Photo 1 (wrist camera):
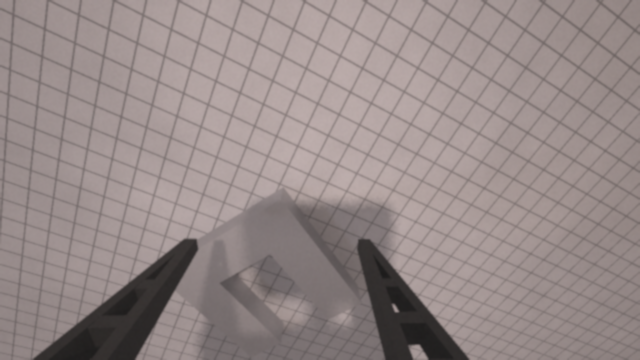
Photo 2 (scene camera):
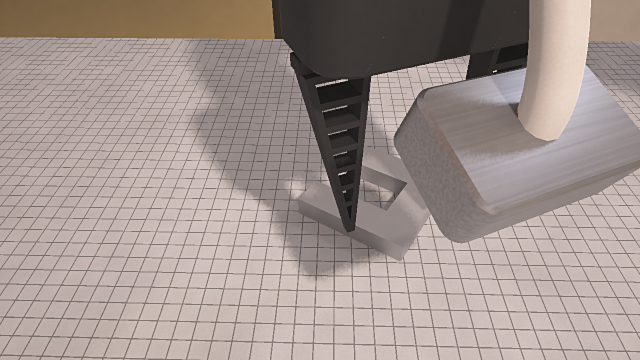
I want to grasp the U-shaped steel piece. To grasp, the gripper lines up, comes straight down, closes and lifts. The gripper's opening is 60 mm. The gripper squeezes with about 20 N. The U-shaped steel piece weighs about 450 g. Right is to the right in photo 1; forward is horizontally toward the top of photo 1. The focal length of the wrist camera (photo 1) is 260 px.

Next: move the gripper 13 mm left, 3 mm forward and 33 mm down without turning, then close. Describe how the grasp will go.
It slips out as the fingers close.

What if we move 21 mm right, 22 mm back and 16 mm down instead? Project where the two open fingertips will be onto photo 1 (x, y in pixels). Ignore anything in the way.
[266, 260] and [393, 260]
